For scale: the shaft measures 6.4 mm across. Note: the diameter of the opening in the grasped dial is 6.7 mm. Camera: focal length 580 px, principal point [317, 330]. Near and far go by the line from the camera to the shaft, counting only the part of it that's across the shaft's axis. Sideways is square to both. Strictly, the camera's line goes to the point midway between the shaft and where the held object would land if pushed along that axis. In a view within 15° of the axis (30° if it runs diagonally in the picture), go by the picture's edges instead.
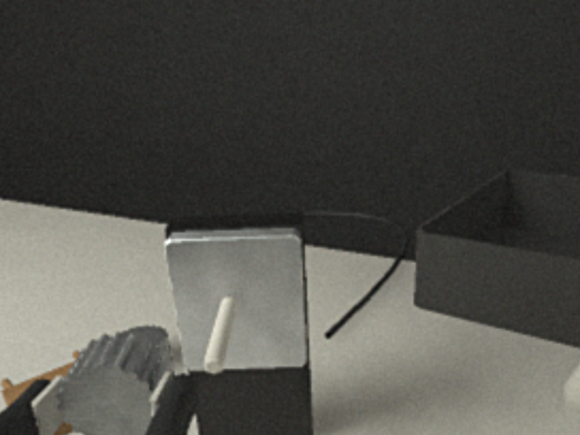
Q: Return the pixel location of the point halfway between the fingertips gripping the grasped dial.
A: [117, 391]
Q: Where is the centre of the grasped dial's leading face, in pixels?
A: [126, 373]
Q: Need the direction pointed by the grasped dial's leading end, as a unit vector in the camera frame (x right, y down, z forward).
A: [-0.01, -0.51, 0.86]
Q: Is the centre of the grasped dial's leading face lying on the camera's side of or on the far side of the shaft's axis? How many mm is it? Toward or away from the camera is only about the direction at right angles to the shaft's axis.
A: far side, 12.4 mm
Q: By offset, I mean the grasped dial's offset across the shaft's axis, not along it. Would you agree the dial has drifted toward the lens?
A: No
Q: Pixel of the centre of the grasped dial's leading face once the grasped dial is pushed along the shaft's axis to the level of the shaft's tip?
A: [127, 371]
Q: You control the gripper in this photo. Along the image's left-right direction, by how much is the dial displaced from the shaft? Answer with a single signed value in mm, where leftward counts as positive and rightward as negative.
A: +24.7 mm
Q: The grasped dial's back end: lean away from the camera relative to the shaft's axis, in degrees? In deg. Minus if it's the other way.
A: 2
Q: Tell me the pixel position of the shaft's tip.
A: [212, 367]
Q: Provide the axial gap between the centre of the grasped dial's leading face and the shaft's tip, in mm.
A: 1.0 mm
